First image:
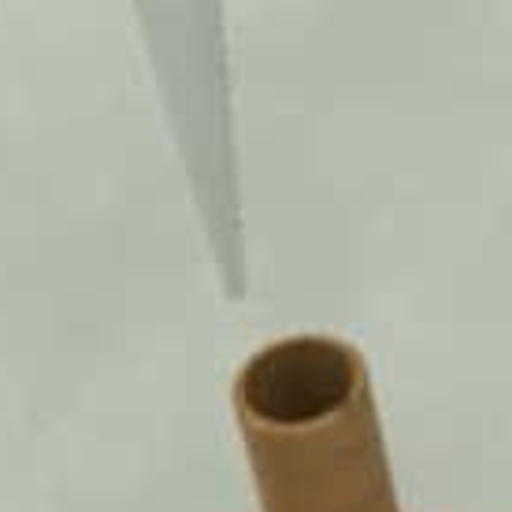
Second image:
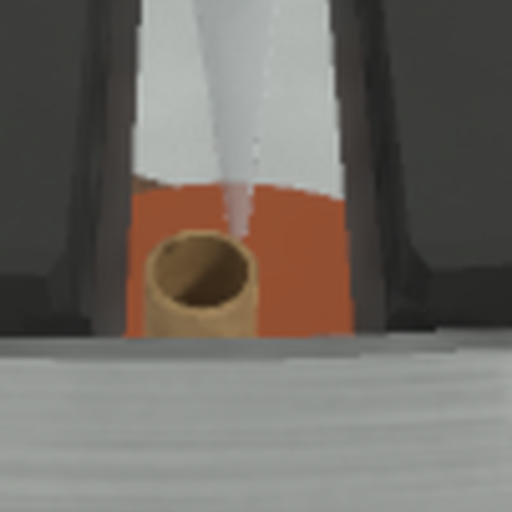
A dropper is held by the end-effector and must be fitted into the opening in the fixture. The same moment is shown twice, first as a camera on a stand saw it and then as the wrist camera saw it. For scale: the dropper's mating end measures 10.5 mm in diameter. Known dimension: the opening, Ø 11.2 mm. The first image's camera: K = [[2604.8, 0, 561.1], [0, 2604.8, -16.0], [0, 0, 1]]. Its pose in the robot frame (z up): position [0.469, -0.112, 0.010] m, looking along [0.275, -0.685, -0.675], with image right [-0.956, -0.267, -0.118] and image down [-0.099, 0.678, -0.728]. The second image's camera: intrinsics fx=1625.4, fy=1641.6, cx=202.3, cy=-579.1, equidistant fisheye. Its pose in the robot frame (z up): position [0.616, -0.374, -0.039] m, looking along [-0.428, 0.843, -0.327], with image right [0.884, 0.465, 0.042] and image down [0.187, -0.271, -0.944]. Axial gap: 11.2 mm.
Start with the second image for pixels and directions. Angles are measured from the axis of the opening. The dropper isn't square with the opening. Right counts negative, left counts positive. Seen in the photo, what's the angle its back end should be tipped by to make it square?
-2°

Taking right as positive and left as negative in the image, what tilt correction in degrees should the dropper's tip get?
-2°
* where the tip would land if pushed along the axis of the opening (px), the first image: (257, 371)
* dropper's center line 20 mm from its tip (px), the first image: (203, 135)

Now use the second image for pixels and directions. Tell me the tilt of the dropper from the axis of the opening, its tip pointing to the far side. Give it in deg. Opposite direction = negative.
1
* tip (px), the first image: (236, 292)
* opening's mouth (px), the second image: (201, 271)
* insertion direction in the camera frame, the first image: [0.11, 0.78, 0.62]
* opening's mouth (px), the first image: (299, 381)
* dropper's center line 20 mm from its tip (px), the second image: (236, 114)
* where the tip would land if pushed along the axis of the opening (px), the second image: (235, 288)
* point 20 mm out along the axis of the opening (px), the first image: (262, 235)
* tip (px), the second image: (238, 230)
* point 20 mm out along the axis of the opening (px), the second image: (204, 163)

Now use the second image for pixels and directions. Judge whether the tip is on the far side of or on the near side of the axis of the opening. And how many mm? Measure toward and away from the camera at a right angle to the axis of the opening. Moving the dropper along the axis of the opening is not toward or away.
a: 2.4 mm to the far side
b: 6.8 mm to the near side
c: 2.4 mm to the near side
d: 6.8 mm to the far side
c

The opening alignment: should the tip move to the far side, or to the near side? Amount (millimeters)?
far side, 2.4 mm

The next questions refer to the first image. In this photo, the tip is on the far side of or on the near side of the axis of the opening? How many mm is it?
far side, 2.8 mm

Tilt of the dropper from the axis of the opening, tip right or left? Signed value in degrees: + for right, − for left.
-2

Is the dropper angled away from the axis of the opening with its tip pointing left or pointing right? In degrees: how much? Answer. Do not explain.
left, 2 degrees
